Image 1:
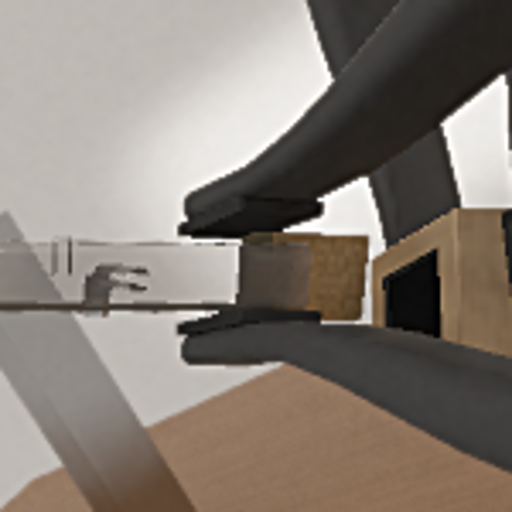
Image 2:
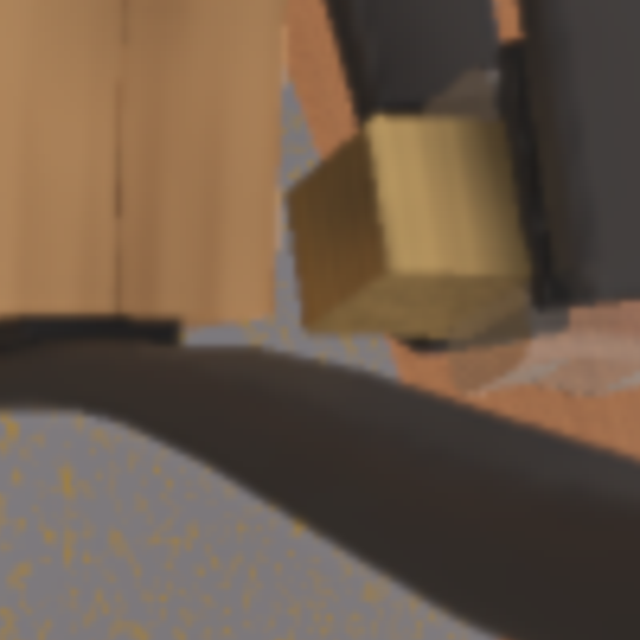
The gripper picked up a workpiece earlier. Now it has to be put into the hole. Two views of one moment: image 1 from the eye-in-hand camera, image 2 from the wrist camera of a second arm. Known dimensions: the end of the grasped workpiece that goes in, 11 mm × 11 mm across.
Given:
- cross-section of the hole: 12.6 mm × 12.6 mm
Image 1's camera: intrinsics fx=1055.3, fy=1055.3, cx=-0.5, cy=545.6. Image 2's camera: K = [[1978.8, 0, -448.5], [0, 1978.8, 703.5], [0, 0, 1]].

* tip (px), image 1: [347, 276]
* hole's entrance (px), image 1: [411, 314]
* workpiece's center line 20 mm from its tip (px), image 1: [205, 275]
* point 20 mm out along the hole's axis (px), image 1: [266, 314]
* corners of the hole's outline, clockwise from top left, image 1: [384, 280], [435, 252], [440, 352], [389, 371]
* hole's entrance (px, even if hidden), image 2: [203, 177]
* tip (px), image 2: [334, 229]
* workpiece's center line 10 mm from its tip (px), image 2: [465, 232]
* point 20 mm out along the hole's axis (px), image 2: [458, 184]
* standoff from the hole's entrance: 7 mm
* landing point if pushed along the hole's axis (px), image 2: [246, 227]
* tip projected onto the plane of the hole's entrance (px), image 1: [392, 276]
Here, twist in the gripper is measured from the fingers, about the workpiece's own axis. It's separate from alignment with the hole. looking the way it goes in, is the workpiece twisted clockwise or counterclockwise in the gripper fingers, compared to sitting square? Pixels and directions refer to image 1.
clockwise
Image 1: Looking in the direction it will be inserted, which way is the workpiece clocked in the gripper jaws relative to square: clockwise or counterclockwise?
Clockwise
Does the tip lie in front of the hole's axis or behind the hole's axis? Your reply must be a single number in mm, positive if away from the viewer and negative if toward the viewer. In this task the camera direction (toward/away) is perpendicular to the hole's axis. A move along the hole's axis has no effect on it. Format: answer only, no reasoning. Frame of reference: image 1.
6
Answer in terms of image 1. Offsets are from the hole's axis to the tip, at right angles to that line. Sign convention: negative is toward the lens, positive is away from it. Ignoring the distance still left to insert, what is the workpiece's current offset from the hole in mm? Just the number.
6
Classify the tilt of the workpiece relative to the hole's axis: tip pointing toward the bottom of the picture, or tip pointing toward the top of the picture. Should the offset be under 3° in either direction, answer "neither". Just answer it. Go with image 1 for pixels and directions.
neither
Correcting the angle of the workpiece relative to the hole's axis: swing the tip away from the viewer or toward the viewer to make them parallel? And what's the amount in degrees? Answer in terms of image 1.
0.0°
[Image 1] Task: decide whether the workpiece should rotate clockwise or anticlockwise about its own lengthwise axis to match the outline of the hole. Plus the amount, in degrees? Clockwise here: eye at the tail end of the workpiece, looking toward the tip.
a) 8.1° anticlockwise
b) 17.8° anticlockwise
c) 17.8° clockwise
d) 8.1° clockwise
b
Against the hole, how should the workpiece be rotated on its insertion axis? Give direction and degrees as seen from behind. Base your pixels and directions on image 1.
Anticlockwise 17.8°
